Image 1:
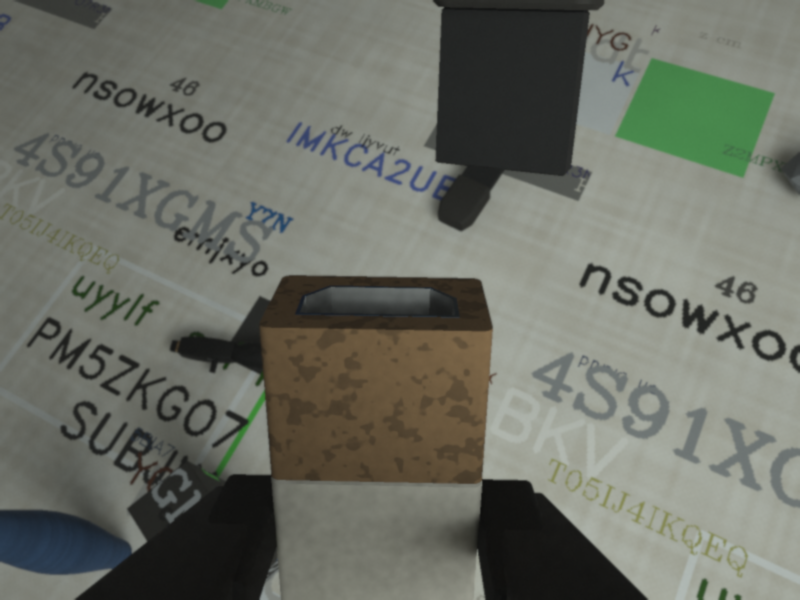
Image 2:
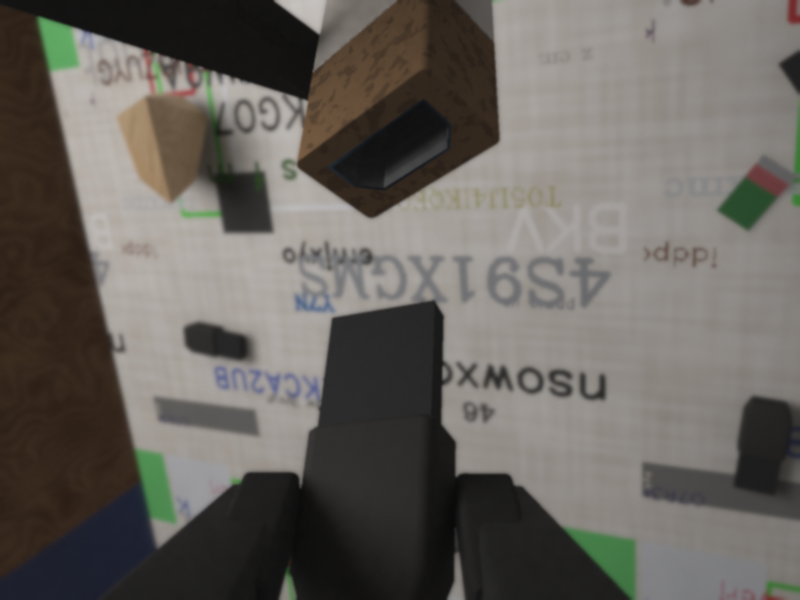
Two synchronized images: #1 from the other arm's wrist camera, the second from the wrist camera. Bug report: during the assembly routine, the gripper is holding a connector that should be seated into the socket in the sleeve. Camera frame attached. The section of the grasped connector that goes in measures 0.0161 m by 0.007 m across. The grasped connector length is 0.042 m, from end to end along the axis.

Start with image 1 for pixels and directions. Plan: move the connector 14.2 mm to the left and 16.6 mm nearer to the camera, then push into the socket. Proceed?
No. Roll the connector 22 deg anticlockwise, as seen from its back end. Then make that move, and push it straight in.
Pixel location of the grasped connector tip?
[505, 164]
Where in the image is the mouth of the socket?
[378, 300]
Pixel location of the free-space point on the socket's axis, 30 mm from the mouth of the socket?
[378, 5]
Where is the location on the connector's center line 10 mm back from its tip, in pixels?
[511, 80]
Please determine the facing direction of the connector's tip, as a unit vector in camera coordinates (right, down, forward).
[-0.02, 0.92, 0.40]
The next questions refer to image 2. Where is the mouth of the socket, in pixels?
[395, 153]
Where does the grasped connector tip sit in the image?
[391, 320]
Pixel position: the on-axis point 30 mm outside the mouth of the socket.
[381, 352]
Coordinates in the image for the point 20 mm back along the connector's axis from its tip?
[381, 449]
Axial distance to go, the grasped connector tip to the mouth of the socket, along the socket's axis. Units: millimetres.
12.1 mm
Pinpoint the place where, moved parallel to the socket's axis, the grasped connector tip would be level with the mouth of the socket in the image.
[395, 255]
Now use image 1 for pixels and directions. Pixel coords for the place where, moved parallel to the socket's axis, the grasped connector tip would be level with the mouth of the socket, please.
[498, 255]
